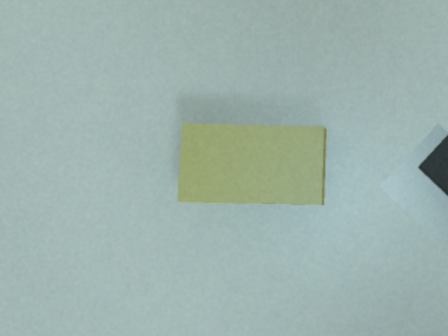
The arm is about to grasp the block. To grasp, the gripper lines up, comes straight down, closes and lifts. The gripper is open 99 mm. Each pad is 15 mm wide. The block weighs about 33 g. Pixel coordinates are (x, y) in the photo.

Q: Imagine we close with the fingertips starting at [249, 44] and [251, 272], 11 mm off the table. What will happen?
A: It's held firmly, and lifts cleanly.
